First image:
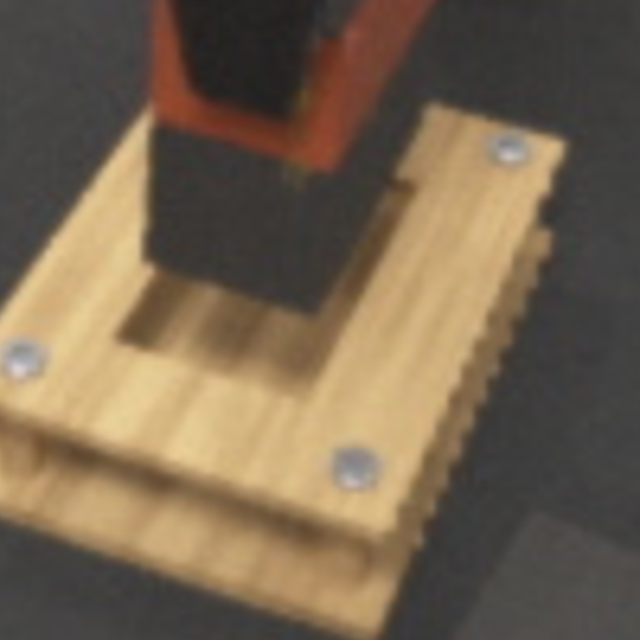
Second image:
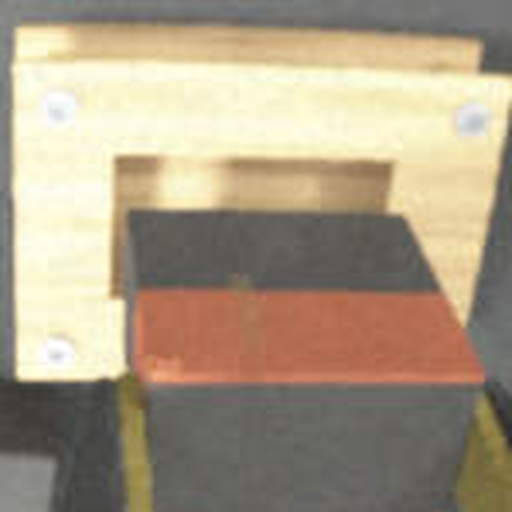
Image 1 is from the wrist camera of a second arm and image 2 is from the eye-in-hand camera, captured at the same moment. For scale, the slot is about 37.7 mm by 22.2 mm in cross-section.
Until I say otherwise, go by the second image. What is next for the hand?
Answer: Shift the held block 1.2 mm towards the camera. Then slide it straight in.
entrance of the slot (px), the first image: (272, 258)
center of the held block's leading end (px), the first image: (289, 192)
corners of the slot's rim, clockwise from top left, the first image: (244, 132), (421, 184), (305, 403), (109, 340)
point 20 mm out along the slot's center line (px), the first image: (284, 115)
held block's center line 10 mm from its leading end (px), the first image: (296, 120)
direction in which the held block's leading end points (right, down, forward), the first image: [-0.09, 0.87, 0.48]
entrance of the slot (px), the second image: (250, 230)
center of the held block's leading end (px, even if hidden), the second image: (260, 275)
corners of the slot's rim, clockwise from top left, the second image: (112, 153), (395, 160), (373, 302), (108, 300)
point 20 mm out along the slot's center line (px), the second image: (273, 308)
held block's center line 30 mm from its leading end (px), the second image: (300, 418)
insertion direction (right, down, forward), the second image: [0.00, -0.60, 0.80]
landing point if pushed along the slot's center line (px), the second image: (249, 238)
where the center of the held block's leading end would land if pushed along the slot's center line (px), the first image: (283, 261)
